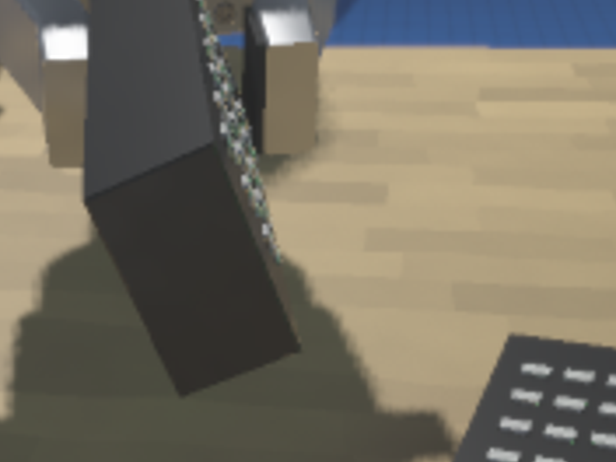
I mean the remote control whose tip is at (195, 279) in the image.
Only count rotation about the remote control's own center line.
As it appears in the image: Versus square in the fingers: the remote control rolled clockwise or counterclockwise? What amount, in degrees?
Counterclockwise, 22°
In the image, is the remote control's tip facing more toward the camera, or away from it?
Toward
